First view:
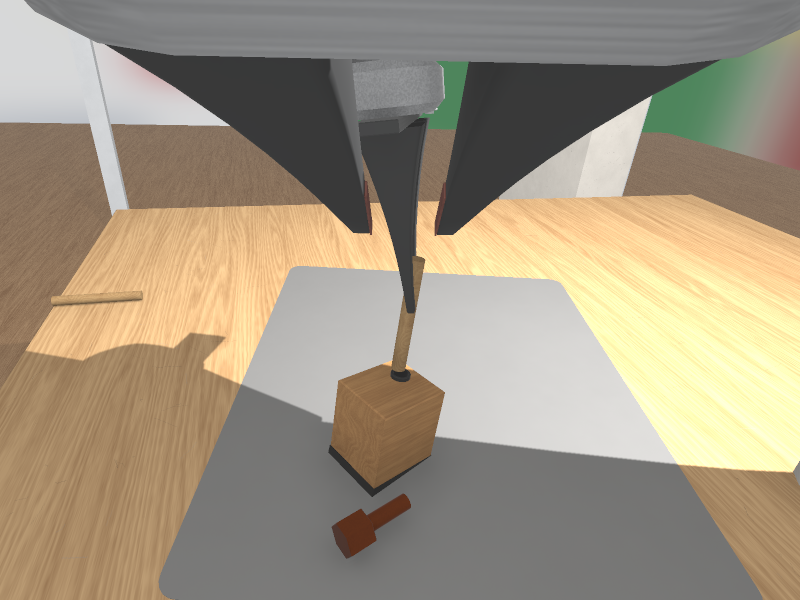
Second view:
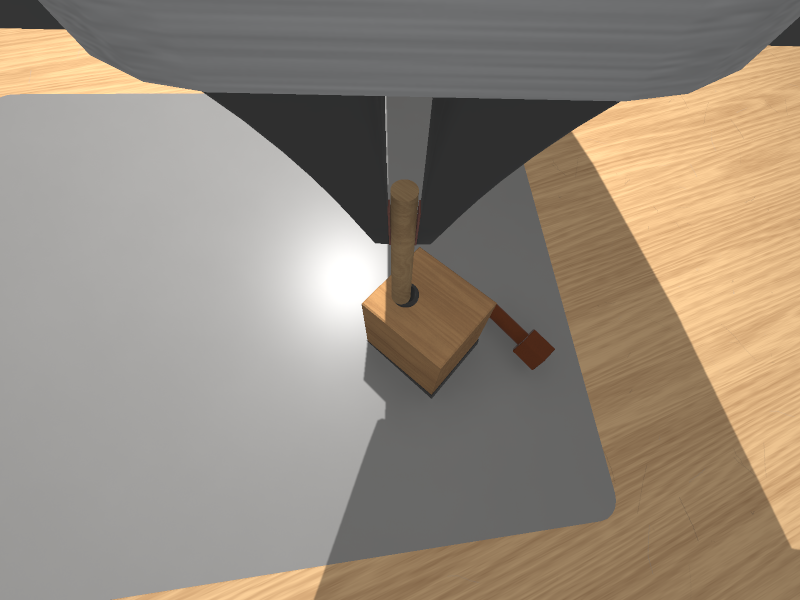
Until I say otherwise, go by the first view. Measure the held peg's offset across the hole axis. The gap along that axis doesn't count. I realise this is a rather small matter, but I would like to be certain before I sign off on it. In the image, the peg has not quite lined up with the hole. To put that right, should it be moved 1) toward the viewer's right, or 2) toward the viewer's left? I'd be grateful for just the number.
1

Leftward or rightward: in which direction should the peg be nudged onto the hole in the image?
Rightward

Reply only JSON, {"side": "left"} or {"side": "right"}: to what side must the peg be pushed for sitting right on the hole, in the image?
{"side": "right"}

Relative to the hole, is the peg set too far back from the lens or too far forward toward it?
Too far back from the lens, 2.7 mm.

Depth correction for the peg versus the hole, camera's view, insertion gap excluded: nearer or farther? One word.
nearer

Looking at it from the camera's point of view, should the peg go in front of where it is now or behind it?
front
